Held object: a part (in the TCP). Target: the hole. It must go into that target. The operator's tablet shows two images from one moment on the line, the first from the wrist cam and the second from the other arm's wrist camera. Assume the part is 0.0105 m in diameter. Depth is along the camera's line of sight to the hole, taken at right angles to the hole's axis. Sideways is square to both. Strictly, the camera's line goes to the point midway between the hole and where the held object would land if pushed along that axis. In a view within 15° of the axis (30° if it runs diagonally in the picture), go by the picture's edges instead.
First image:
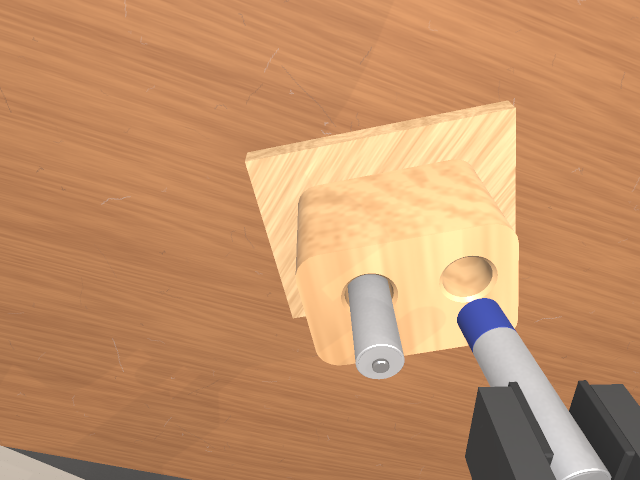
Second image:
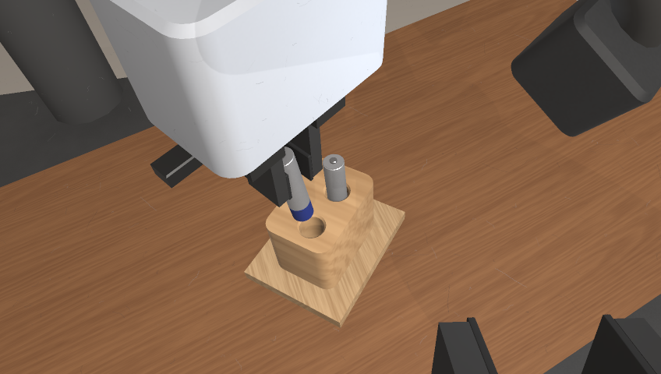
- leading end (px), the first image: (477, 314)
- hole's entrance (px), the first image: (468, 279)
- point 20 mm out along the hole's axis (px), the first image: (493, 336)
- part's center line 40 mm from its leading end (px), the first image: (568, 468)
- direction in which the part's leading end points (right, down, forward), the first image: [-0.13, -0.53, 0.84]
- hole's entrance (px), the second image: (311, 226)
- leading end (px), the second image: (303, 212)
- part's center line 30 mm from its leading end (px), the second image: (288, 176)
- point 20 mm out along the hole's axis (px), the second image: (306, 201)
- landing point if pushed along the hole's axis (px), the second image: (305, 222)
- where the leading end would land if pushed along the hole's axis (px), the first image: (468, 291)

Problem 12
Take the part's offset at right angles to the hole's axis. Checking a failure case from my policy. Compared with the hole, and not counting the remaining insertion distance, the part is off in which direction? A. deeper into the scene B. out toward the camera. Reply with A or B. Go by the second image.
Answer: A

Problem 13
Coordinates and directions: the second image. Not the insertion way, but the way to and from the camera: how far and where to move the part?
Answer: 3 mm closer to the camera

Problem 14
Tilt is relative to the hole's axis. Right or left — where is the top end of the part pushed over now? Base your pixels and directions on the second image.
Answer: It is pushed over to the left.

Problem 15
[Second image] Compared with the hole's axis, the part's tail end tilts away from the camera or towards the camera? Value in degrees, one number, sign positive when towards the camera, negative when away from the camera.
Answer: +4

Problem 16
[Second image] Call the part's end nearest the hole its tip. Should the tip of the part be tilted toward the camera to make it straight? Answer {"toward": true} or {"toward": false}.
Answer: {"toward": true}

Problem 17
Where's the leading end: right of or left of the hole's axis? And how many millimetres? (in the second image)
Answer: left, 3 mm
